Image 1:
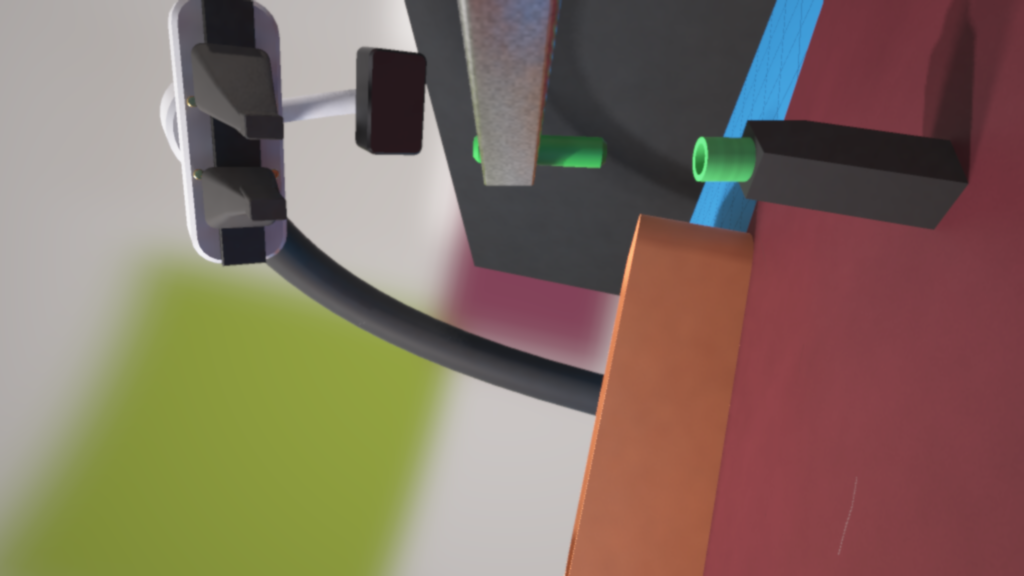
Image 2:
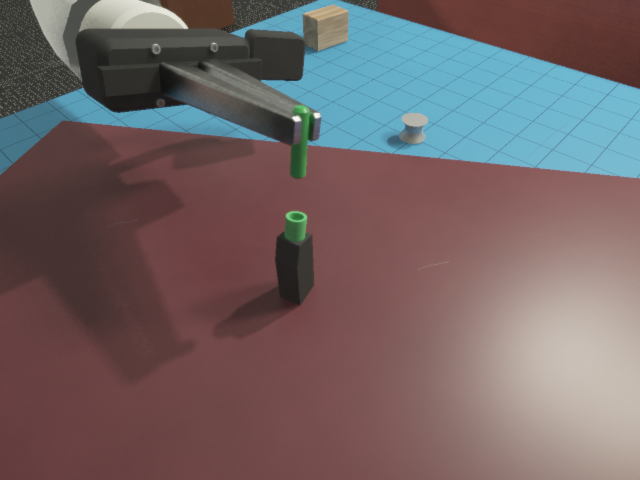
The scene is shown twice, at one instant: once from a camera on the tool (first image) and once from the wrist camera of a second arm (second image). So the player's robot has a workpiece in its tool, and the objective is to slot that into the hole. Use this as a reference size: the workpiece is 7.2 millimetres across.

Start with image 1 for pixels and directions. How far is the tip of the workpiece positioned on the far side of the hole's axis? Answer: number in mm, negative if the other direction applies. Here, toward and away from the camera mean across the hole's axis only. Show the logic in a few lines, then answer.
Image 1: tip at (605, 152), hole at (699, 159)
Image 2: tip at (297, 176), hole at (296, 216)
Let g be the gap along the axis, d the offset away from image 1's camera, and s the offset downward in image 1
s ≈ -1.5 mm
In image 1 it looks 21.8 mm out along the axis: 0.95 g + 0.31 d = 21.8
In image 2 it looks 18.1 mm out along the axis: 0.87 g - 0.49 d + 0.07 s = 18.1
Solving: g = 22.2 mm, d = 2.3 mm
Final answer: 2.3
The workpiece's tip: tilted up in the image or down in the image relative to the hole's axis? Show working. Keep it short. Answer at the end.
Tip at (605, 152)
30 mm back along its center line: (482, 147)
If it were straight, that would be at (481, 152)
The difference has a component of 4.9 px up in the image
At about 4.22 px/mm, that's 4.9 / 4.22 = 1.2 mm
Its tail end leans asin(1.2 / 30) = 2° that way, so its tip points down in the image
Final answer: down
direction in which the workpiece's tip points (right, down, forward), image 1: [1.00, 0.05, -0.02]
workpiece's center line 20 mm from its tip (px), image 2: (299, 134)
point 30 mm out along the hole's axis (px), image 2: (301, 158)
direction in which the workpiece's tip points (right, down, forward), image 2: [-0.07, 0.82, 0.56]
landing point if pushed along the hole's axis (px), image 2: (293, 218)
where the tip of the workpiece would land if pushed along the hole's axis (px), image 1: (697, 153)
